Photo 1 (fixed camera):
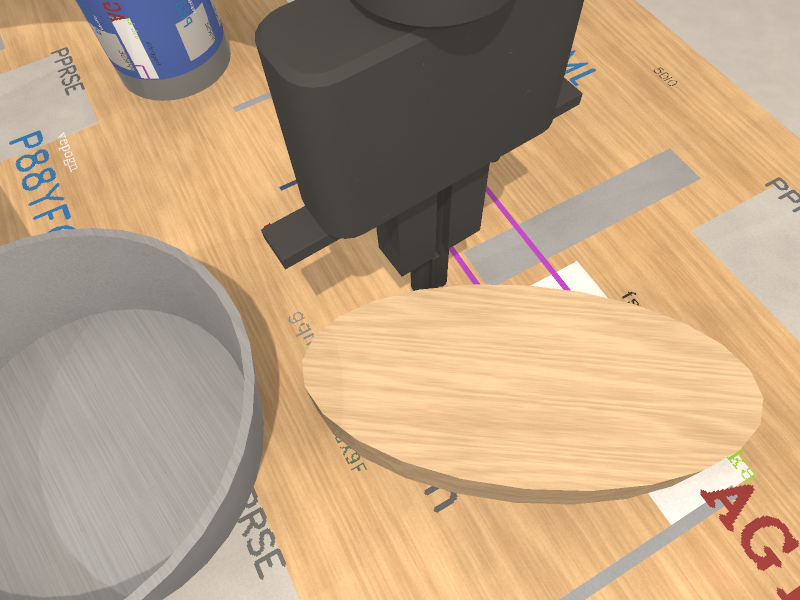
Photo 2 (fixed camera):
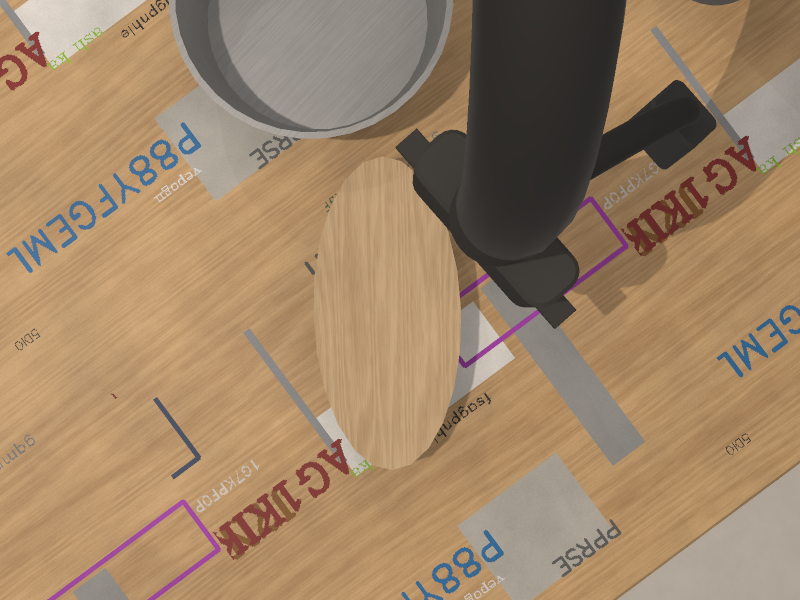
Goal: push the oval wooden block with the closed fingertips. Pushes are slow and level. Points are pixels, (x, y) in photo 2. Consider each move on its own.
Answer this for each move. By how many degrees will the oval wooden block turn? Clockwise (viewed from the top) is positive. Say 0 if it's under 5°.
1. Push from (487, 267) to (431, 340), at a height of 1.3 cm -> 16
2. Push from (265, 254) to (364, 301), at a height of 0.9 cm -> 0
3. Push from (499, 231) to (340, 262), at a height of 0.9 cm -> -37
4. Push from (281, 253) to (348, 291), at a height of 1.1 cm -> 0
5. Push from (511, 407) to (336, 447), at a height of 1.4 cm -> 30
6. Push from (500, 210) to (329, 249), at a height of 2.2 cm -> -38
